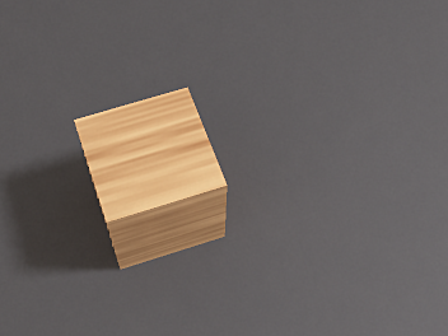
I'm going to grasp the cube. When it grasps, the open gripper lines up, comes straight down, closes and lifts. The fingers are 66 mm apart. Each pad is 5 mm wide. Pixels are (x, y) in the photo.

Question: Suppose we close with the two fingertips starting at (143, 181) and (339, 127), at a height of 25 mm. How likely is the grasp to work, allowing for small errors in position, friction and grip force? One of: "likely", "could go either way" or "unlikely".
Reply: unlikely
